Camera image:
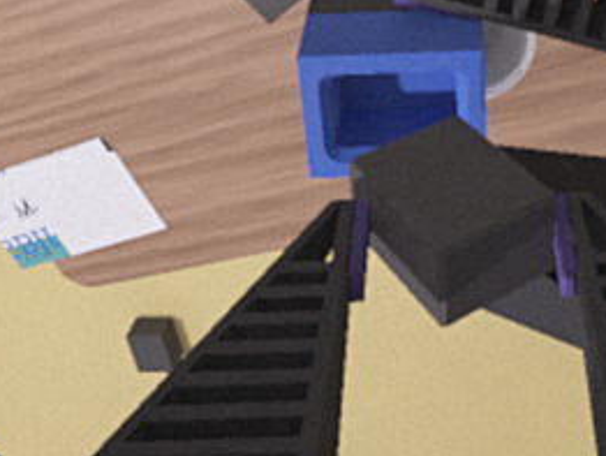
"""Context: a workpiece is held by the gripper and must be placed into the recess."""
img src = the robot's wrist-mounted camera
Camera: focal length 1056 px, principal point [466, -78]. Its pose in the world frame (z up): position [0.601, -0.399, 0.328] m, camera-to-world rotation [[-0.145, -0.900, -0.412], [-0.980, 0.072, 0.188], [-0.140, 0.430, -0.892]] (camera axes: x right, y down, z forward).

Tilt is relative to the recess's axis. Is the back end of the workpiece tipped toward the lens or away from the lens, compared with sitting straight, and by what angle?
Toward the lens, 3.2°

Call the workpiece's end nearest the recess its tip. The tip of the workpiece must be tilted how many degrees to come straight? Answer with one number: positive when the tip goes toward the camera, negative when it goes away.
+3.2°

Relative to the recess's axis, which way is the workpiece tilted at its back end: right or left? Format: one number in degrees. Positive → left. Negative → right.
-33.4

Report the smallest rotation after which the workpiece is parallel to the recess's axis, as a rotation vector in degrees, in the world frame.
[-33, 4, 1]

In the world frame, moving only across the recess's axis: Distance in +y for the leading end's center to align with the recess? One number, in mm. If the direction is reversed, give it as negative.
2.2

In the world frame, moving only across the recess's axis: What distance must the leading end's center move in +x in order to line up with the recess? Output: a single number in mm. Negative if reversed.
0.1

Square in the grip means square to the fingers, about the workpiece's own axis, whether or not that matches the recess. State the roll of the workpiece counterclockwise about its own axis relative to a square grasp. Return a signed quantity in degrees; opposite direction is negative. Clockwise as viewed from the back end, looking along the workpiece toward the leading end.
0.0

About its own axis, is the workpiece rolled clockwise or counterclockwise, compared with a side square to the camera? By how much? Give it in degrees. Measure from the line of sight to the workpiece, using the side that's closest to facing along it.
32.8 degrees clockwise

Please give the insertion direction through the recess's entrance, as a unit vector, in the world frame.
[0.00, 0.16, -0.99]

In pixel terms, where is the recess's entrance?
[394, 116]

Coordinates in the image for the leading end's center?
[405, 170]

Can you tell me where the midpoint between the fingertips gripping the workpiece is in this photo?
[460, 209]

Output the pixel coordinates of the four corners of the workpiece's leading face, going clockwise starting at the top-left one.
[350, 159], [454, 116], [456, 179], [355, 225]

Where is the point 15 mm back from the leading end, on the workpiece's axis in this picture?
[462, 224]

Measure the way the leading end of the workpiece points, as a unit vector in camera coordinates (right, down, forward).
[-0.57, -0.33, 0.75]

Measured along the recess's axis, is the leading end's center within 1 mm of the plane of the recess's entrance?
no
